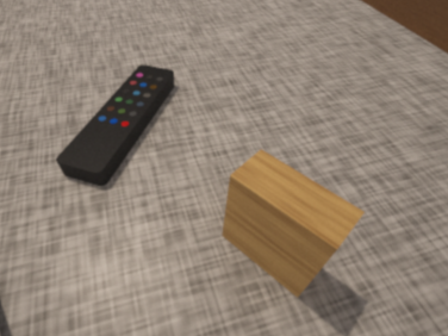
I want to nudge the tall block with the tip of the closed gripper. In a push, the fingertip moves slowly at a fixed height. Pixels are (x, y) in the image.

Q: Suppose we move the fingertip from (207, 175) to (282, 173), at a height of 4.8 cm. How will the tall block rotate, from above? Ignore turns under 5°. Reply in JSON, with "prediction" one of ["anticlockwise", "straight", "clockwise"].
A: {"prediction": "clockwise"}
